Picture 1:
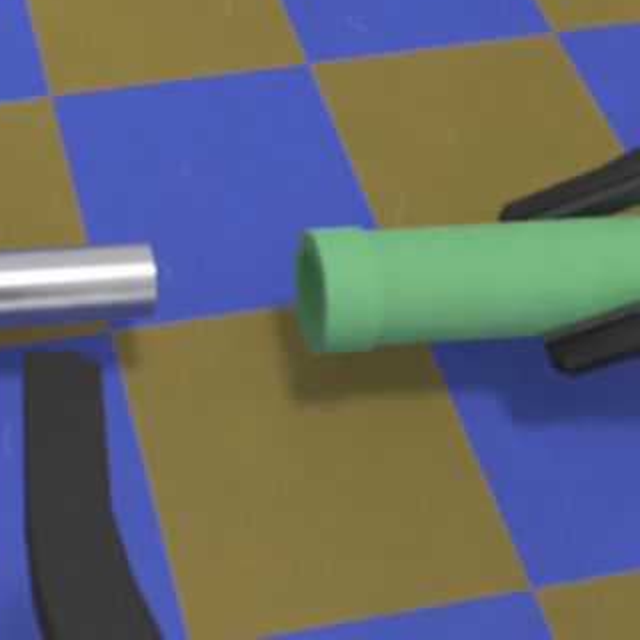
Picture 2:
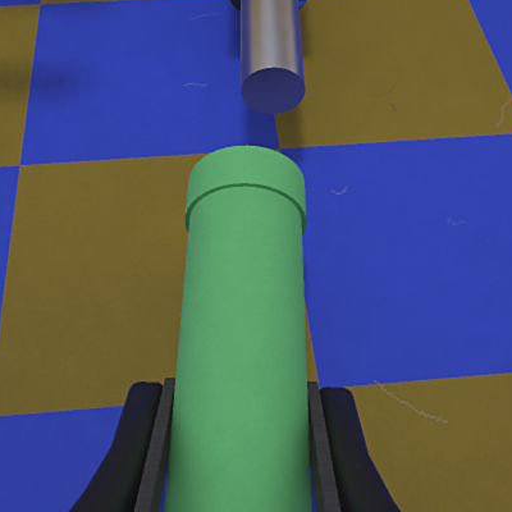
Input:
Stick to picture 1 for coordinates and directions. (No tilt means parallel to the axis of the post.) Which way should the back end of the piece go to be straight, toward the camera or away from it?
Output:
Away from the camera, by 2°.

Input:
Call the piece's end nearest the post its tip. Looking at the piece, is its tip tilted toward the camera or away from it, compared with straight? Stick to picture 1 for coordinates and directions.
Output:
away

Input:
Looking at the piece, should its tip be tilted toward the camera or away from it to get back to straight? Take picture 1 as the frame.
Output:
toward

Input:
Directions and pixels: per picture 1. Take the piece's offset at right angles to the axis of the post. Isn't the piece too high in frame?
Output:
No

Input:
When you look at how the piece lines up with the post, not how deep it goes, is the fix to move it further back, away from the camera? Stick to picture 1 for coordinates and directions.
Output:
Yes

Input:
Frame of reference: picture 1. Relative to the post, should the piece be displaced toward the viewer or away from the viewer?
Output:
Away from the viewer

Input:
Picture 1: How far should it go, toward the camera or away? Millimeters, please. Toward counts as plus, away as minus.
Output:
-4.4 mm
